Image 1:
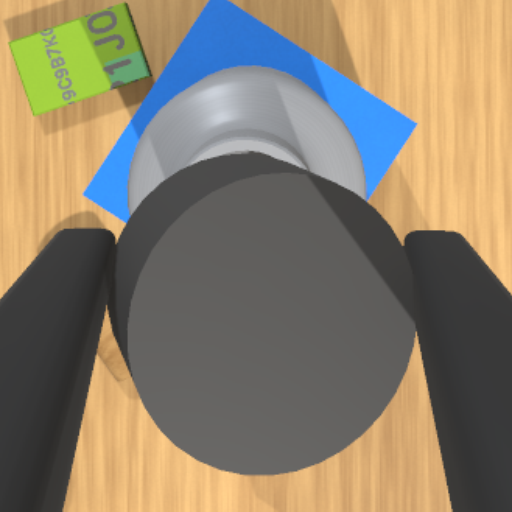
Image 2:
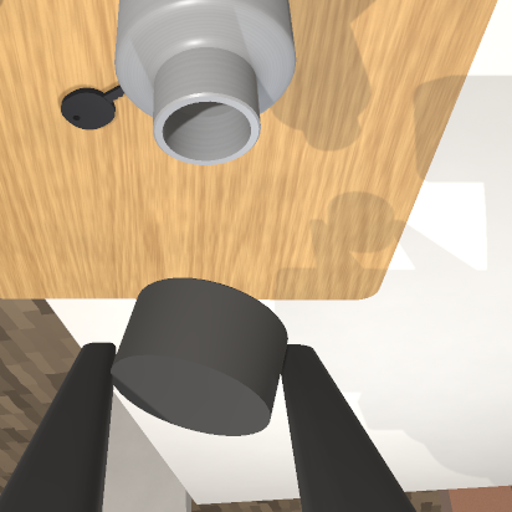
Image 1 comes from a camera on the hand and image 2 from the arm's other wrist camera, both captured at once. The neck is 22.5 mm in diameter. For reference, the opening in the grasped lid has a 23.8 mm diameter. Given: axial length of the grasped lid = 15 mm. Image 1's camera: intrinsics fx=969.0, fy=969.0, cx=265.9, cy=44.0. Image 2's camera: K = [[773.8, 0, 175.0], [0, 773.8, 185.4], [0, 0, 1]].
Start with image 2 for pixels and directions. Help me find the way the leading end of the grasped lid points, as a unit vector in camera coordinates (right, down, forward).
[0.28, -0.75, 0.60]
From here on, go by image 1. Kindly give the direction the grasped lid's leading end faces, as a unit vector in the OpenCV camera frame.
[-0.28, -0.01, 0.96]
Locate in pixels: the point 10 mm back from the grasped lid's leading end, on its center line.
(264, 310)
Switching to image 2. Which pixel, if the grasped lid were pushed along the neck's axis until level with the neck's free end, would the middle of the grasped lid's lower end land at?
(206, 133)
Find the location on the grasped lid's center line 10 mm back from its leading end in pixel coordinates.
(196, 373)
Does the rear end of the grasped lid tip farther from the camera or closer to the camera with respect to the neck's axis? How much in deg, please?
closer, 1°
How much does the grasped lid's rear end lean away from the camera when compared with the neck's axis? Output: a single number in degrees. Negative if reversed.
-1
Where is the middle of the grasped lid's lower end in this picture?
(211, 321)
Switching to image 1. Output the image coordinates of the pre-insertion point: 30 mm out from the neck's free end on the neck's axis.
(240, 257)
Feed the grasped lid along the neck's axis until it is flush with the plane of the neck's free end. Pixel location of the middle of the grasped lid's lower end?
(244, 210)
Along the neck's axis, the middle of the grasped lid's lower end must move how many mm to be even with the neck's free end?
44 mm
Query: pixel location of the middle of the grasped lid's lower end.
(237, 283)
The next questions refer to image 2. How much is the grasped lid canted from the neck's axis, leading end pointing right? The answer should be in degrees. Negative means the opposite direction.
+16
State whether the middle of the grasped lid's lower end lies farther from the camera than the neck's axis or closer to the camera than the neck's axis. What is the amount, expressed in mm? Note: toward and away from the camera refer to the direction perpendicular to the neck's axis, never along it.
0 mm
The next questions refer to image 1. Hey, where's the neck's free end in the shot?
(244, 212)
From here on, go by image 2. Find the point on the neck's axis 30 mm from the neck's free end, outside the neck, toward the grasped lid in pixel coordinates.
(209, 254)
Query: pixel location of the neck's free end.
(206, 132)
